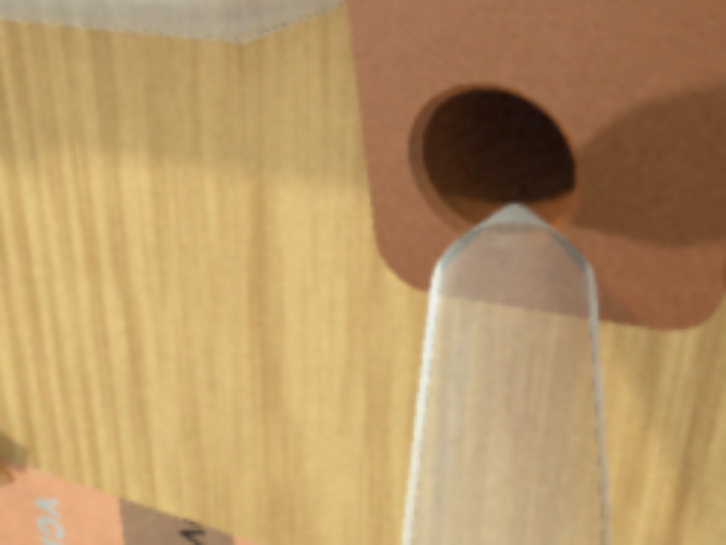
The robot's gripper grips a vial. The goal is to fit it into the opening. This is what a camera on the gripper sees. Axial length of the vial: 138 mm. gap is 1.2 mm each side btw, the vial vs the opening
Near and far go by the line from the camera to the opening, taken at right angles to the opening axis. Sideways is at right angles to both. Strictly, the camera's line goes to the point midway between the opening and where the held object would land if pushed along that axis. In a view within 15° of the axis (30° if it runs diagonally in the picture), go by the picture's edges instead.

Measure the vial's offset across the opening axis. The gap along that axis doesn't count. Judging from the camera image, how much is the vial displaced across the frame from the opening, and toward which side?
8.7 mm toward the right
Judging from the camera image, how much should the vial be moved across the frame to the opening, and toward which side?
8.7 mm toward the left
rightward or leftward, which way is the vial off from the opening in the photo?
rightward
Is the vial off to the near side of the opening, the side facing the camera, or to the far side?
far
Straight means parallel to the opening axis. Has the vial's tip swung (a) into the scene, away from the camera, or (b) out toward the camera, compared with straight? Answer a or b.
a
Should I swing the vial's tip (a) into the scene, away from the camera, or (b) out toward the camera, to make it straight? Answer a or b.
b
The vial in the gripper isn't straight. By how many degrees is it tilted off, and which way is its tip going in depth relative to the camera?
12°, tip away from the camera
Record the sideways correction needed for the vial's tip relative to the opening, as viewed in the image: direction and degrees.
Right, 15°
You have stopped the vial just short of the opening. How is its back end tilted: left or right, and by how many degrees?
Right, 15°
